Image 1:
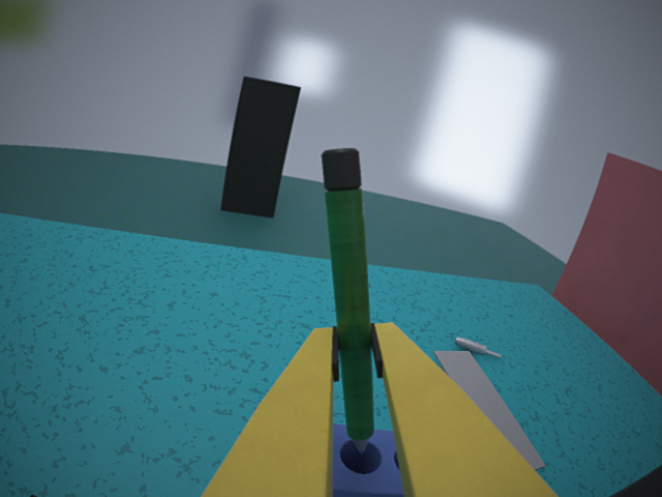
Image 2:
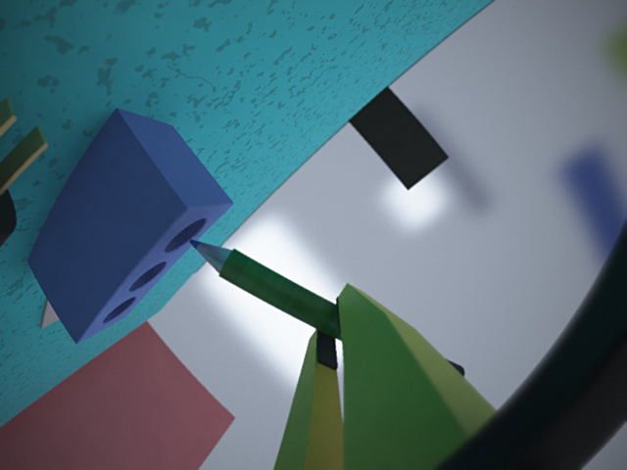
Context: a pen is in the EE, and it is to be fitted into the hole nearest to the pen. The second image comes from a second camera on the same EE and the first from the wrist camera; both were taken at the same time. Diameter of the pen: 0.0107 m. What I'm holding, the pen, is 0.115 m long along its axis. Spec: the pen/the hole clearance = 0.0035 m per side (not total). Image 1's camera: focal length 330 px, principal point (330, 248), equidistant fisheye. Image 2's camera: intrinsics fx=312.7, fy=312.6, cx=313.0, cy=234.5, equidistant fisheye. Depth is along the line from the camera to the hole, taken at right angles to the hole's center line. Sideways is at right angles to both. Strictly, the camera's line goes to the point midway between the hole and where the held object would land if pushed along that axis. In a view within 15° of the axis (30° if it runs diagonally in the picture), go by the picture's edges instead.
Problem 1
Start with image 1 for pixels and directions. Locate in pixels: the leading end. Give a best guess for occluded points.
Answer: (361, 453)
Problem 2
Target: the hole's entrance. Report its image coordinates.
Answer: (361, 455)
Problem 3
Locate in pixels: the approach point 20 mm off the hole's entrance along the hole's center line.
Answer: (377, 429)
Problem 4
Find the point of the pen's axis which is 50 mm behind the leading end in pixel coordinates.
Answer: (355, 355)
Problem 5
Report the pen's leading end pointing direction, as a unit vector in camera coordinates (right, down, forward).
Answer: [0.09, 0.97, 0.23]
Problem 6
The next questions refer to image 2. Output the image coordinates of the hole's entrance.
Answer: (185, 236)
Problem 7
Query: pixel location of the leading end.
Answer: (190, 240)
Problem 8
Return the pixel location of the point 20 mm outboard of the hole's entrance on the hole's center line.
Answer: (223, 283)
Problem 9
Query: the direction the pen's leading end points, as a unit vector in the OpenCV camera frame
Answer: [-0.86, -0.49, -0.10]
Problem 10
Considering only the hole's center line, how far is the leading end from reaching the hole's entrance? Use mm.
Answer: 2 mm
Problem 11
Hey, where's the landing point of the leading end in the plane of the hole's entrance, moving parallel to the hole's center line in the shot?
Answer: (186, 235)
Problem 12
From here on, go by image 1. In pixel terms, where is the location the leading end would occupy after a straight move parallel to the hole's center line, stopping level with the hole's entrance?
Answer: (360, 456)
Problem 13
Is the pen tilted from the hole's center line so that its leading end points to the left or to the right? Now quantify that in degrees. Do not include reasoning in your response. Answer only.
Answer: right, 21°
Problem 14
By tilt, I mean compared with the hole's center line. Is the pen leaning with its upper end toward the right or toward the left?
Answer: Its upper end is leaning toward the left.
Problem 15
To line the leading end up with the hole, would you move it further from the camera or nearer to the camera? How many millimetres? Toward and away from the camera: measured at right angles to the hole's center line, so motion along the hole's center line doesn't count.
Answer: further, 1 mm
